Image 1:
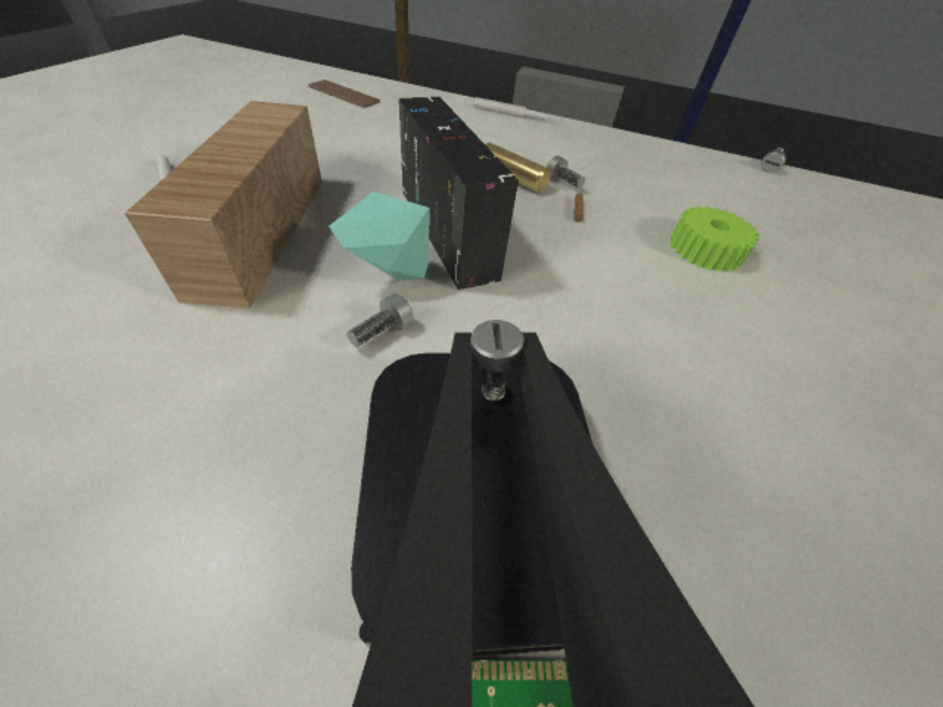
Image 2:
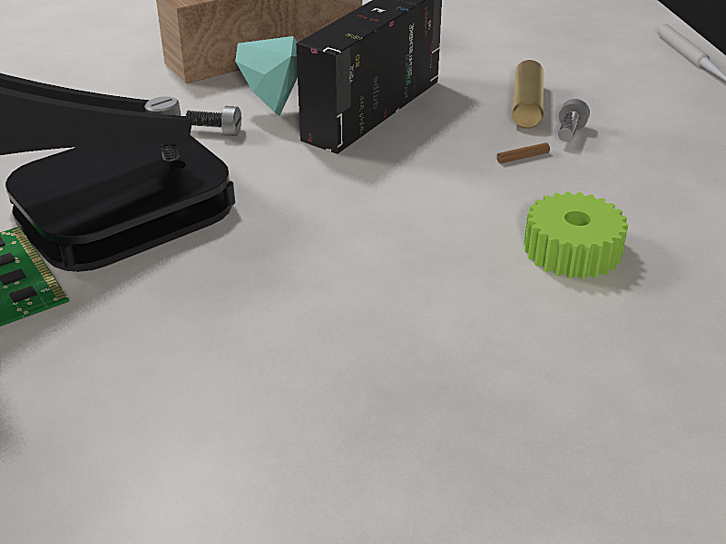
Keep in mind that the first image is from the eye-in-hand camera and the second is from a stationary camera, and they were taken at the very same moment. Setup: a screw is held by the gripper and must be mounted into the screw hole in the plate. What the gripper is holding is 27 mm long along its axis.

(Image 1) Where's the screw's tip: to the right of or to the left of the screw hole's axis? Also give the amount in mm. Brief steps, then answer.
Bottom at x=493, y=391, screw hole at x=501, y=395
Gap along the axis ≈ 3.0 mm
Pushed straight in, it lands at x=492, y=396
Its miss has a component of 8.2 px to the left
Scale that way ≈ 2.92 px/mm
Offset = 8.2 / 2.92 = 2.8 mm
=> left, 2.8 mm

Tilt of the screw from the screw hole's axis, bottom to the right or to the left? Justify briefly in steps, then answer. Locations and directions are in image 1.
Bottom at x=493, y=391
20 mm back along its center line: x=496, y=352
If it were straight, that would be at x=501, y=352
The difference has a component of 5.2 px to the left
At about 3.33 px/mm, that's 5.2 / 3.33 = 1.6 mm
Its upper end leans asin(1.6 / 20) = 5° that way, so its bottom points to the right
=> right
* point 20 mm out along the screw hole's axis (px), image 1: x=509, y=358
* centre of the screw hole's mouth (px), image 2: x=176, y=165
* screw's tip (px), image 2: x=171, y=157
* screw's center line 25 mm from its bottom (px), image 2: x=162, y=107
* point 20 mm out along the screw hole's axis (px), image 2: x=170, y=127
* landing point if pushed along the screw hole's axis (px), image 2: x=172, y=163
